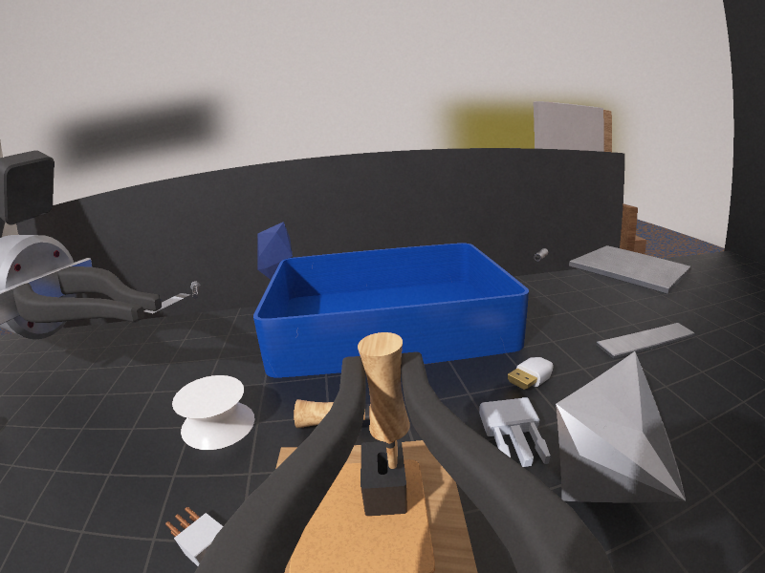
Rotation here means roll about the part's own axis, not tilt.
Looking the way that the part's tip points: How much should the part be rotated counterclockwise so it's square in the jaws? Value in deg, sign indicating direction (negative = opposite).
+6.0
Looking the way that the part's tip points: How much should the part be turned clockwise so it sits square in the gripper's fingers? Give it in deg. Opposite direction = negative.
-6.0
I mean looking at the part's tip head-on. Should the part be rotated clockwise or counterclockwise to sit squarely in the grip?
Clockwise
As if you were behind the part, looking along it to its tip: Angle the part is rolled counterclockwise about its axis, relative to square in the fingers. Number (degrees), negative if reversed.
-6.0
